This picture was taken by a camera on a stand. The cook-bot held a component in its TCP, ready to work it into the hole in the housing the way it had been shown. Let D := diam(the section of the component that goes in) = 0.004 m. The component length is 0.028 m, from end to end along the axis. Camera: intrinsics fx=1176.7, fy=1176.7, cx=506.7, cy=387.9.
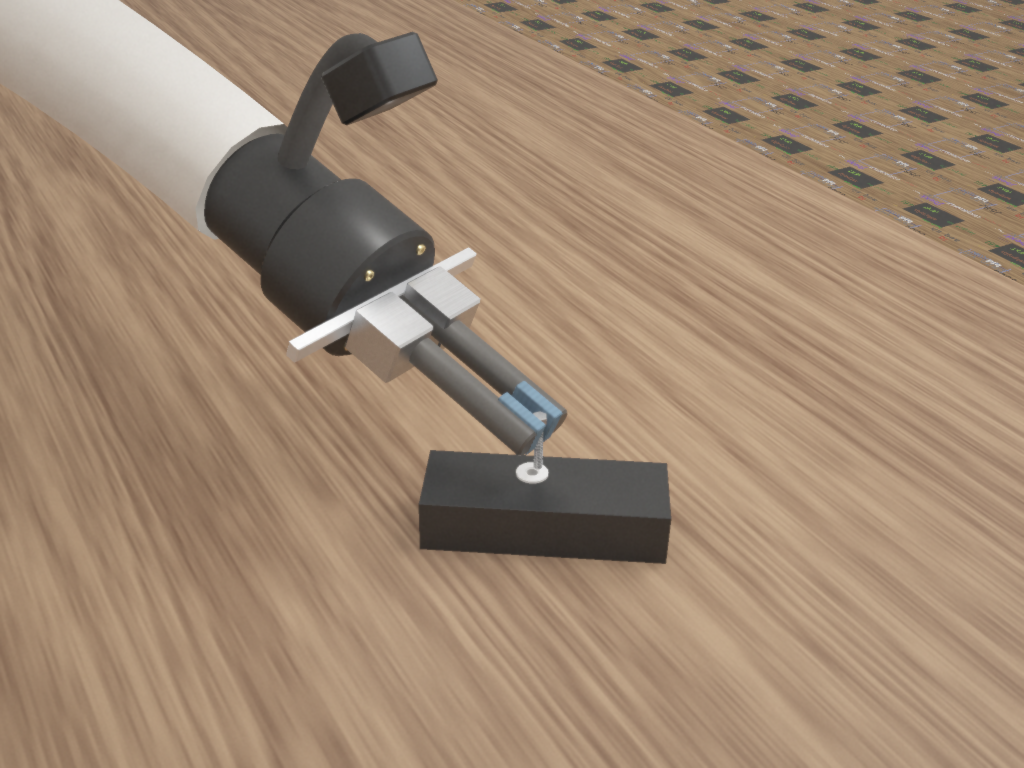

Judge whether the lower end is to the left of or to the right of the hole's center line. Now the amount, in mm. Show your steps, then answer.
Lower end at [537, 467], hole at [532, 471]
Gap along the axis ≈ 3.7 mm
Pushed straight in, it lands at [537, 473]
Its miss has a component of 5.5 px right
Scale that way ≈ 2.25 px/mm
Offset = 5.5 / 2.25 = 2.4 mm
Answer: 2.4 mm right

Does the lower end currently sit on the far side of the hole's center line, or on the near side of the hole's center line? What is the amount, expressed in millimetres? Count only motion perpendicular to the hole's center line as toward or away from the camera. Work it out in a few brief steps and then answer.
Lower end at [537, 467], hole at [532, 471]
Gap along the axis ≈ 3.7 mm
Pushed straight in, it lands at [537, 473]
Its miss has a component of 2.4 px to the near side
Scale that way ≈ 1.35 px/mm
Offset = 2.4 / 1.35 = 1.8 mm
Answer: 1.8 mm to the near side
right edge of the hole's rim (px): [538, 471]
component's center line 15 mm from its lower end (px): [538, 439]
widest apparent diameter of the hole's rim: 12 px
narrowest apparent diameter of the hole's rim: 7 px
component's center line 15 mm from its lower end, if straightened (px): [539, 439]
